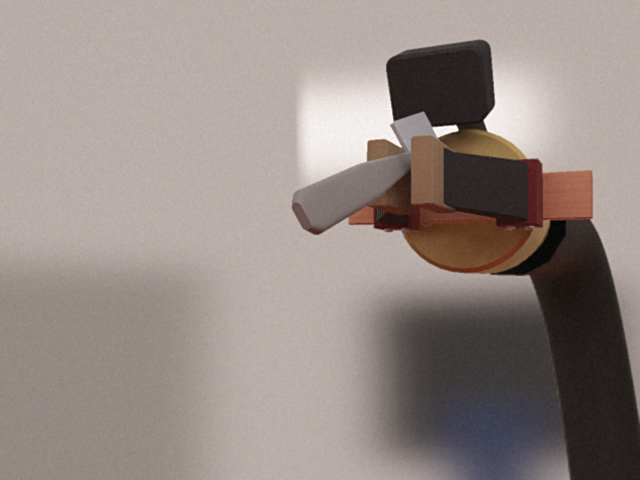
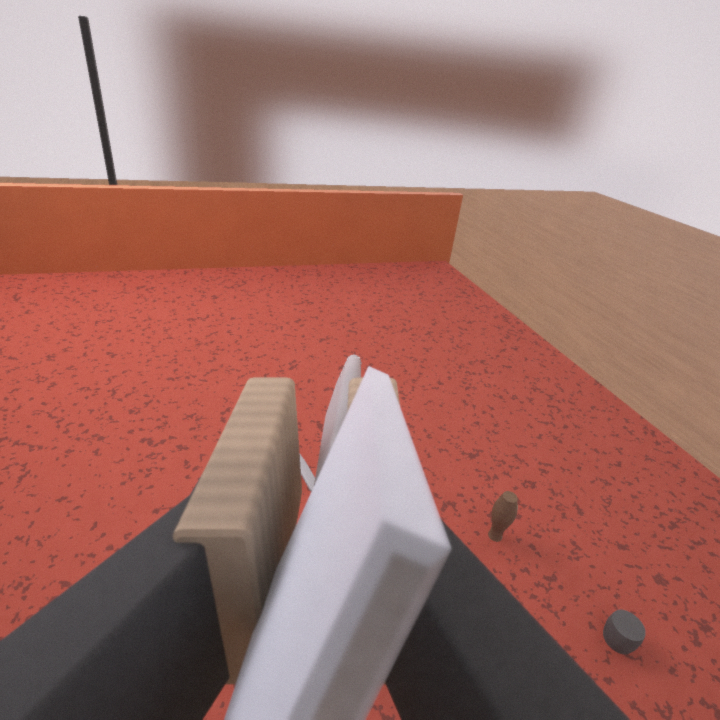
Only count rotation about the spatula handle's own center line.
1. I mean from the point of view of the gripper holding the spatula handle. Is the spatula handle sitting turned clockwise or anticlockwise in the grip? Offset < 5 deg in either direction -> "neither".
clockwise
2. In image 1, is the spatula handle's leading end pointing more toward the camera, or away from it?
toward
